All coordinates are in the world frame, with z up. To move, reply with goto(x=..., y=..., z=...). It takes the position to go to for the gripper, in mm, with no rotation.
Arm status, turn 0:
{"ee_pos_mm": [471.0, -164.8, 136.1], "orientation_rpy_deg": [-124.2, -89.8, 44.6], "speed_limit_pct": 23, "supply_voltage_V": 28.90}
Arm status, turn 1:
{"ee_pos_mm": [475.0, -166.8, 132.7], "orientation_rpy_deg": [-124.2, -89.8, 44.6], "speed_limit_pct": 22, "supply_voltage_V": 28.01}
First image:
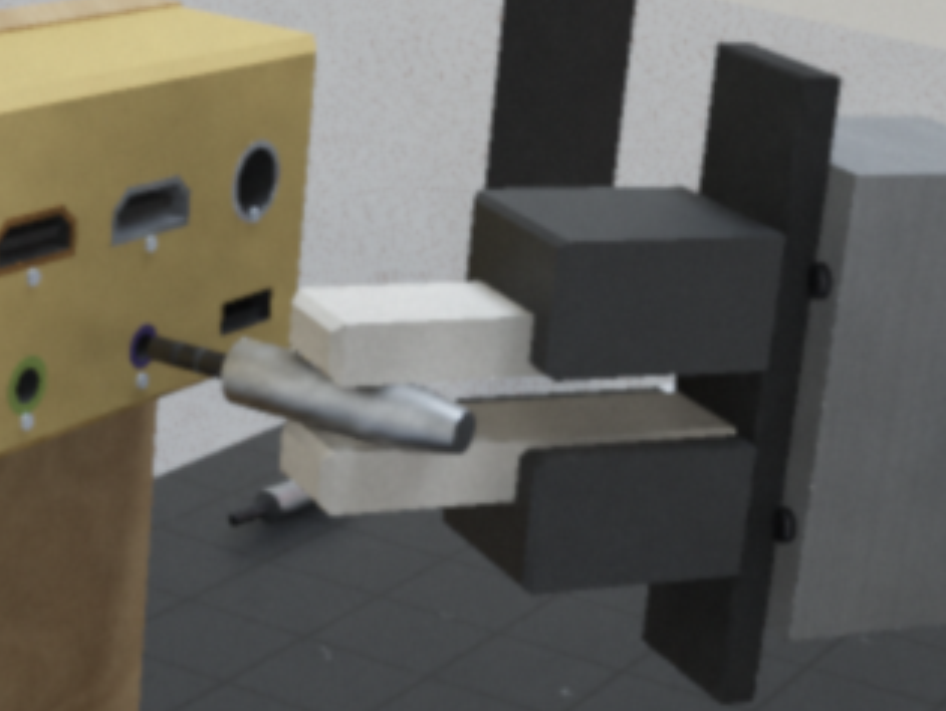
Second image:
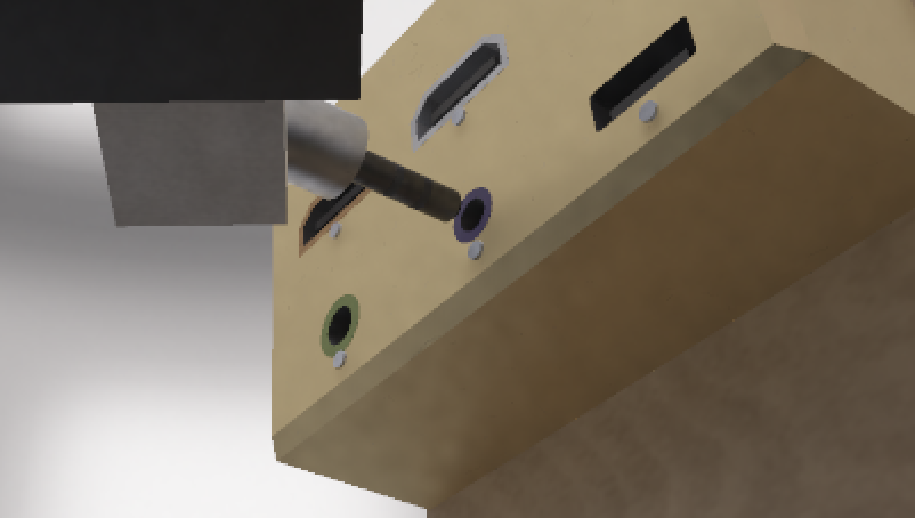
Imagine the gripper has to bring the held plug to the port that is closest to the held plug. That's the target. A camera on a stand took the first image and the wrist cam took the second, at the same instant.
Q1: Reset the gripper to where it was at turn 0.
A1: goto(x=471.0, y=-164.8, z=136.1)
